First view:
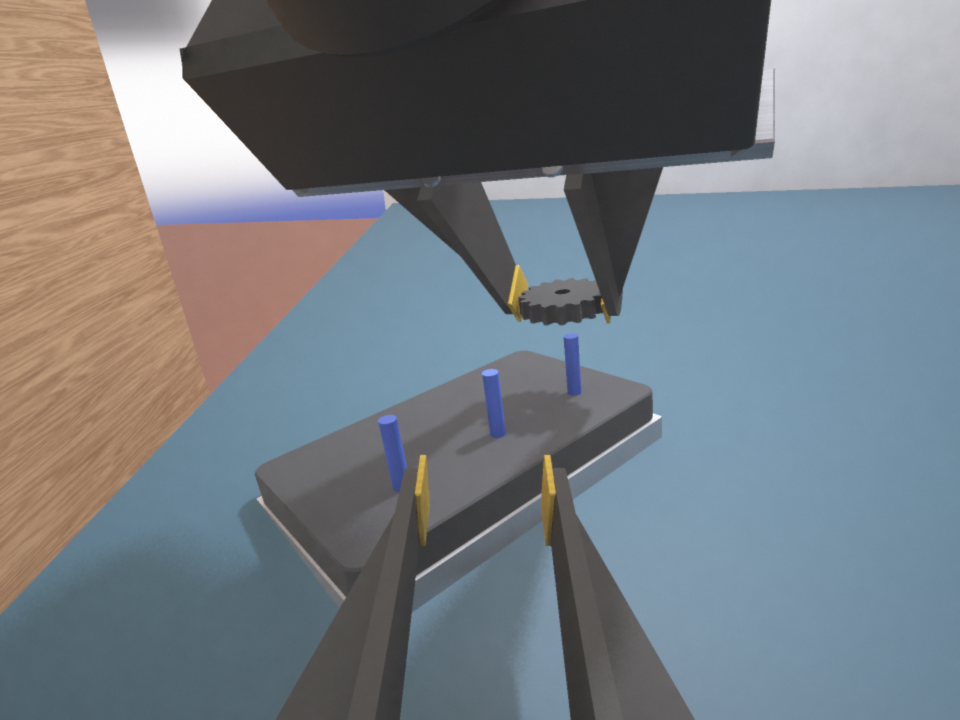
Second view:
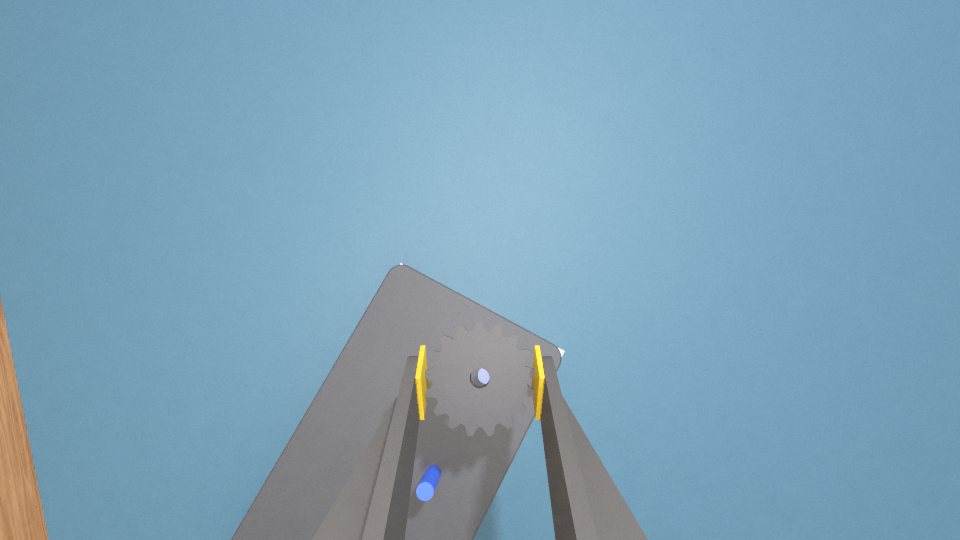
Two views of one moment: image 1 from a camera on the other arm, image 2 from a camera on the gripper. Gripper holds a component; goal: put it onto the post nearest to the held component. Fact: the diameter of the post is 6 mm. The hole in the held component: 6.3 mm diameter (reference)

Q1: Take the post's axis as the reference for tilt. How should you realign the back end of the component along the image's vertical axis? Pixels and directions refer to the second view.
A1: Tilt it up
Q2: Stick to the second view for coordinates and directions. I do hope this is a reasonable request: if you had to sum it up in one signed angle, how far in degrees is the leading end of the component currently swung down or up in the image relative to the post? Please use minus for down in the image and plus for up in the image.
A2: +2°
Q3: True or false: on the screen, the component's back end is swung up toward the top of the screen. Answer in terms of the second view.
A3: False
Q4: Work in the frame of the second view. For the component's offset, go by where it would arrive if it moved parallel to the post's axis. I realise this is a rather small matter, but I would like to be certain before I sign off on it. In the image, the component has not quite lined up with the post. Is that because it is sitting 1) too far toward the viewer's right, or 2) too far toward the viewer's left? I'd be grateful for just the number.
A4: 2
